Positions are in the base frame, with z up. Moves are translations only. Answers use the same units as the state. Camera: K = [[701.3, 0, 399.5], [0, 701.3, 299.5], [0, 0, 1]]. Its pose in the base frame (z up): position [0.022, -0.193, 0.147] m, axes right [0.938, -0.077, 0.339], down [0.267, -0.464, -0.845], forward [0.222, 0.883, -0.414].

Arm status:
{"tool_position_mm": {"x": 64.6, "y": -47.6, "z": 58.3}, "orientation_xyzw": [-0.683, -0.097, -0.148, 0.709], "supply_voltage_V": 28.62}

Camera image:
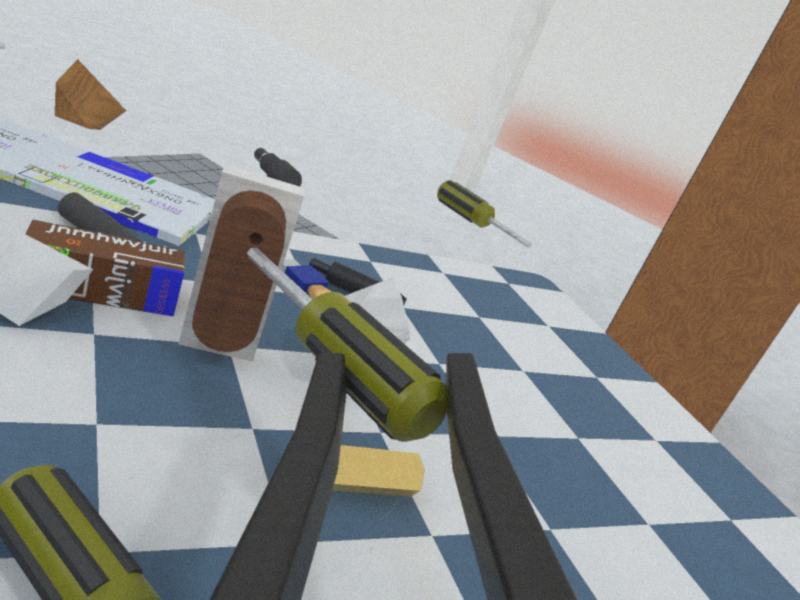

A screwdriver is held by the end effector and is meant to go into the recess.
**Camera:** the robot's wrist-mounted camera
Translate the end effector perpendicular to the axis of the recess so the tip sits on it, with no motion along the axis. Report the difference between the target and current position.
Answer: {"x": 0.0, "y": 0.0, "z": 2.4}
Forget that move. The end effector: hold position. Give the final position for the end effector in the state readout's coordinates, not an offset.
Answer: {"x": 64.6, "y": -47.6, "z": 58.3}
